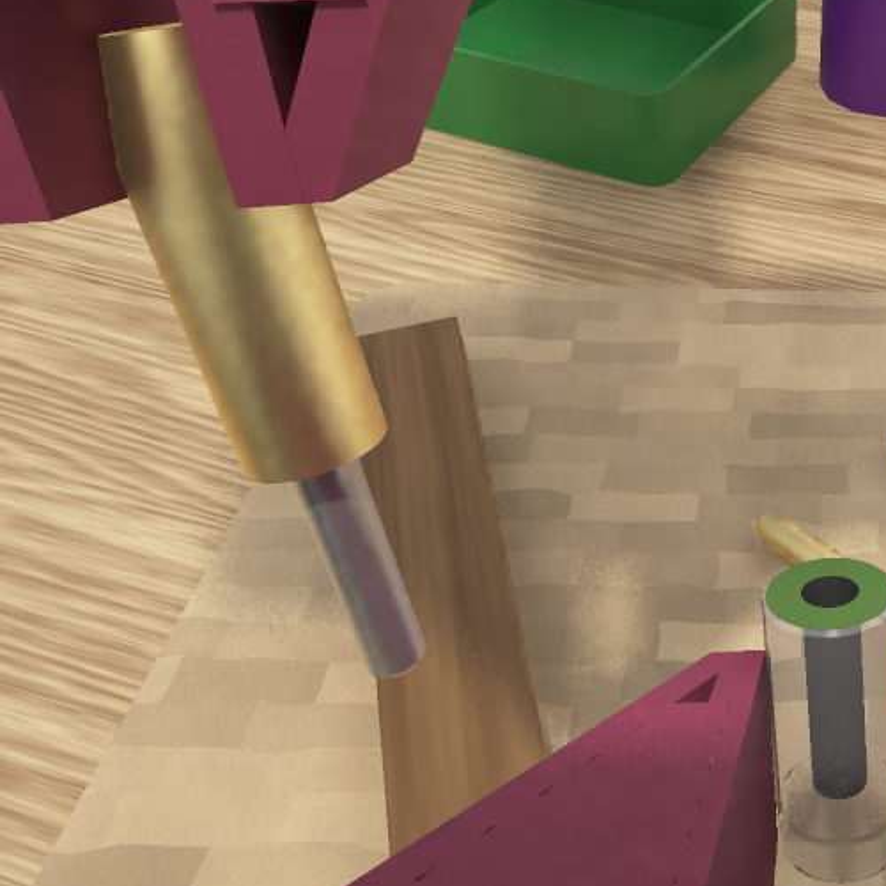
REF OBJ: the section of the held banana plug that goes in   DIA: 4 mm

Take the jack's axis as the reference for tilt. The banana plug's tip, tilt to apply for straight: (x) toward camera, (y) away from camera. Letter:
x

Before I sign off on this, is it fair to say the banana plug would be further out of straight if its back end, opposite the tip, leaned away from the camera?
No

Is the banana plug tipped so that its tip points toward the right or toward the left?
Its tip points toward the right.

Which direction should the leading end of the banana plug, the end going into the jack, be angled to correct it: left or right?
left

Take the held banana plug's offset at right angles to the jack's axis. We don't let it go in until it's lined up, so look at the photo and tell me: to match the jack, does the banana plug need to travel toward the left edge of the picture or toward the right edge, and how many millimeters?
Toward the right edge, 31.8 mm
